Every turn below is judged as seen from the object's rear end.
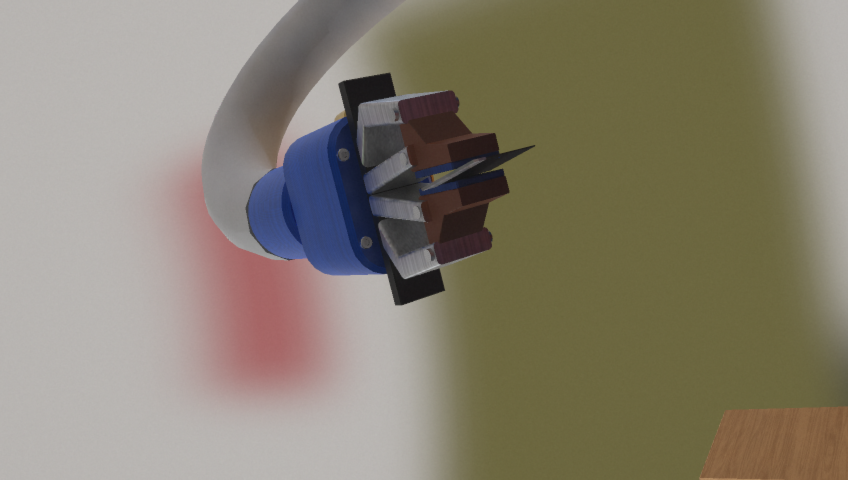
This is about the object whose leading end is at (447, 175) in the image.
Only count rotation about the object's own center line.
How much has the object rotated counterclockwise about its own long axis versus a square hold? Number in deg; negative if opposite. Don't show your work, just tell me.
-13.7
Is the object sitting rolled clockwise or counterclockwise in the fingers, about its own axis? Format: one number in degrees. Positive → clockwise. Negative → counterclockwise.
13.7
